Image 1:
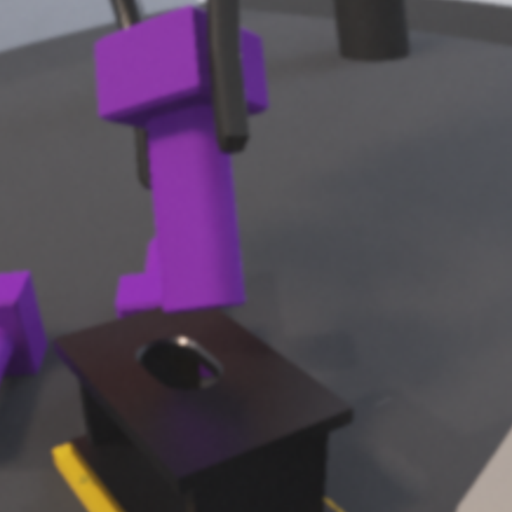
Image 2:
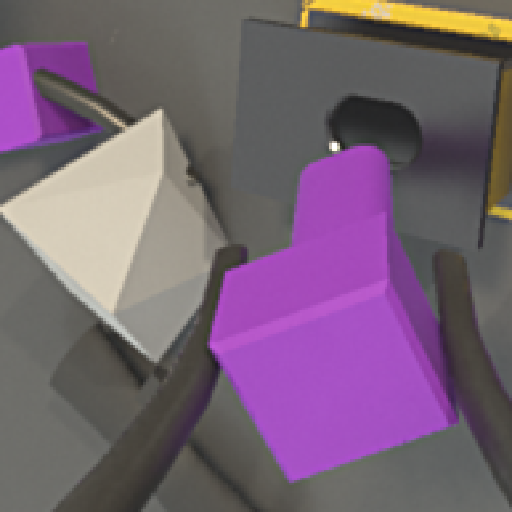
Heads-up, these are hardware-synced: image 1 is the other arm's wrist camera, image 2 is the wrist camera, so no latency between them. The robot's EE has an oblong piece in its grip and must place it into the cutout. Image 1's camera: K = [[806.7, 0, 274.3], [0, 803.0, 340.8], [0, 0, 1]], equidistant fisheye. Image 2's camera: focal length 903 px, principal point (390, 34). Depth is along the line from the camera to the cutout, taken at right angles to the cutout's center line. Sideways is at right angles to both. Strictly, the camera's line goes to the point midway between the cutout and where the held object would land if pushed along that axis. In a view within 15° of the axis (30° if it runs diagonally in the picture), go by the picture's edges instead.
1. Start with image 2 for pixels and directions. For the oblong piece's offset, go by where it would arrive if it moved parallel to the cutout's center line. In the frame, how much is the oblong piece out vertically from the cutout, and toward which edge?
4.5 mm, toward the bottom edge
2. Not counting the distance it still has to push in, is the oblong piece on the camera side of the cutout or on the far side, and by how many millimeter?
On the far side, 3.5 mm.
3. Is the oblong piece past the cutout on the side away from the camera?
Yes
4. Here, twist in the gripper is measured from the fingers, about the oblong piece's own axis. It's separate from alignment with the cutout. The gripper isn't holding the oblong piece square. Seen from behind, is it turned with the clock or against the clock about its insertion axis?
It's turned against the clock.
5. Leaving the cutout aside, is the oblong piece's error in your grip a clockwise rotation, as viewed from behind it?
No
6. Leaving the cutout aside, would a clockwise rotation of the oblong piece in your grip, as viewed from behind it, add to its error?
No
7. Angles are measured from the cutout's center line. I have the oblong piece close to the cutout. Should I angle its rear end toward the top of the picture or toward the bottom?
Top
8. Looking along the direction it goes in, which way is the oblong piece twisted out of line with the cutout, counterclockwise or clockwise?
It's twisted 26° counterclockwise out of line.
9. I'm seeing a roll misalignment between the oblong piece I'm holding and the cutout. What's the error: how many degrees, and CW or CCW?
26° CCW
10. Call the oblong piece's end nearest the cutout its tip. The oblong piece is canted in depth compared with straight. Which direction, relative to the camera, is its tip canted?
Away from the camera
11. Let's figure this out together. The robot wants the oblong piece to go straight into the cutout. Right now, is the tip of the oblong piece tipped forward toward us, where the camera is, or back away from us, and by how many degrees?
Back away from us, 17 degrees.
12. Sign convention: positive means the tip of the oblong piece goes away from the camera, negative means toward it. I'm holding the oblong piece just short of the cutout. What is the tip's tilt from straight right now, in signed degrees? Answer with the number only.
17
